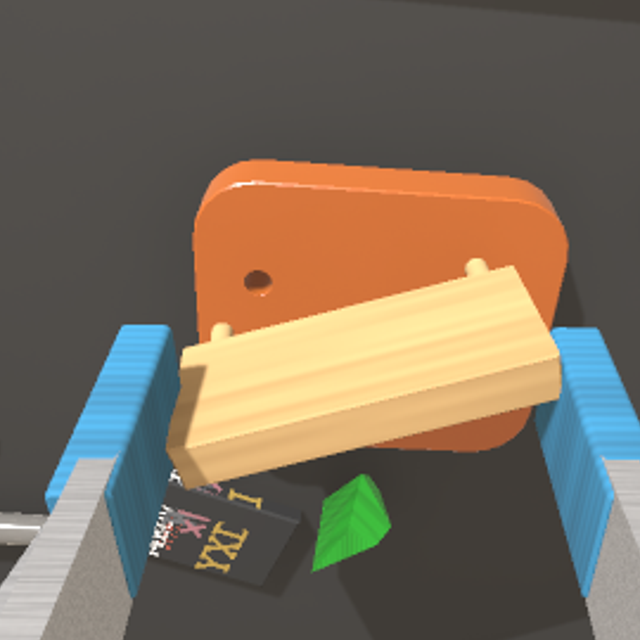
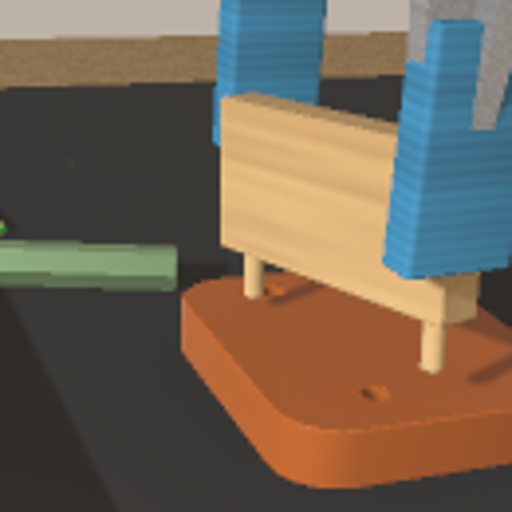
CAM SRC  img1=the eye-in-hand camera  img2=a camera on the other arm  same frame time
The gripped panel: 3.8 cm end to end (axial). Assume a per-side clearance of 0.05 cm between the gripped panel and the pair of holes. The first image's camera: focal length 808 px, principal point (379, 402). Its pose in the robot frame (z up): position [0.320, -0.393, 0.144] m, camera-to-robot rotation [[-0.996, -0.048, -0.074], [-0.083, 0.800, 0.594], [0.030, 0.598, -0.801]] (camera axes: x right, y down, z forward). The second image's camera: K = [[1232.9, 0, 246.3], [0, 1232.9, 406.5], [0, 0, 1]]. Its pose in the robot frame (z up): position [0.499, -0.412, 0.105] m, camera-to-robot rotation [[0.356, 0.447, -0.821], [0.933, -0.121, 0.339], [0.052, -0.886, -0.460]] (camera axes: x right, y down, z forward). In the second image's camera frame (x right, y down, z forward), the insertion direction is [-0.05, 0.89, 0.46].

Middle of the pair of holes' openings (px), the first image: (385, 290)
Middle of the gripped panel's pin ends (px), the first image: (348, 299)
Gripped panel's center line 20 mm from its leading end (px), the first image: (356, 358)
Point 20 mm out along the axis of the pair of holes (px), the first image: (390, 348)
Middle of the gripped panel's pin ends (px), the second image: (336, 330)
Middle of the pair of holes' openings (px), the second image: (319, 337)
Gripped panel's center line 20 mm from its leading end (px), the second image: (340, 222)
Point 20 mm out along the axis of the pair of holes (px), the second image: (328, 236)
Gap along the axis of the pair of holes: 5 mm
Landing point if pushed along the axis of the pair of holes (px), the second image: (334, 353)
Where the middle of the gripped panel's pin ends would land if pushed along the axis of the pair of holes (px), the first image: (348, 287)
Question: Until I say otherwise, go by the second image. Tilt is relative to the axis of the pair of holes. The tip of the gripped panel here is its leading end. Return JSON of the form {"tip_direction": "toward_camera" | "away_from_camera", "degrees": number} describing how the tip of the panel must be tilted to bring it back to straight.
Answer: {"tip_direction": "away_from_camera", "degrees": 3}
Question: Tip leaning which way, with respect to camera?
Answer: Toward the camera.
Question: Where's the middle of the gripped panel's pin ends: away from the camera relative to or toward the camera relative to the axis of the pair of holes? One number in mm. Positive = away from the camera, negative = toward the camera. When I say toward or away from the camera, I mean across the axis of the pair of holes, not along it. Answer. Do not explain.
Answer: -6
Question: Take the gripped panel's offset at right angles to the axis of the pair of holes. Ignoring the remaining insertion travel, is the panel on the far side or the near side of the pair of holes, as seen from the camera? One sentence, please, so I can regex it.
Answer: It is on the near side.
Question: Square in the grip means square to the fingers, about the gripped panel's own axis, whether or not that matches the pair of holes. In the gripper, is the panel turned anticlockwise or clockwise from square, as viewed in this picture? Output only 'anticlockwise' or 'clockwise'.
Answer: anticlockwise
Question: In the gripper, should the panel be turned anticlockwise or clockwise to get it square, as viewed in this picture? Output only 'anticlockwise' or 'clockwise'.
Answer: clockwise
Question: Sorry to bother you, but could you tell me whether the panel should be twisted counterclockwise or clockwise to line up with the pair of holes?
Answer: Clockwise
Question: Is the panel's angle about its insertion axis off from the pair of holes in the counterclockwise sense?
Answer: Yes.
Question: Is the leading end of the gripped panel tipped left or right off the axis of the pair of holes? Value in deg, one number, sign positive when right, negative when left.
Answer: 3
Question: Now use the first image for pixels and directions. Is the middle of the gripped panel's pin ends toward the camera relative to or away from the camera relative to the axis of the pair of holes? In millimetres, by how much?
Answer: 1 mm toward
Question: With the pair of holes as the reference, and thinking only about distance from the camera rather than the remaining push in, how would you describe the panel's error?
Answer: Closer to the camera than the target
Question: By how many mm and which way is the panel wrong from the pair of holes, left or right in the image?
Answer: 7 mm left
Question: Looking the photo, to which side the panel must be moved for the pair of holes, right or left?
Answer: Right
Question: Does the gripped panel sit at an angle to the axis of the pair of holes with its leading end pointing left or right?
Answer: Left
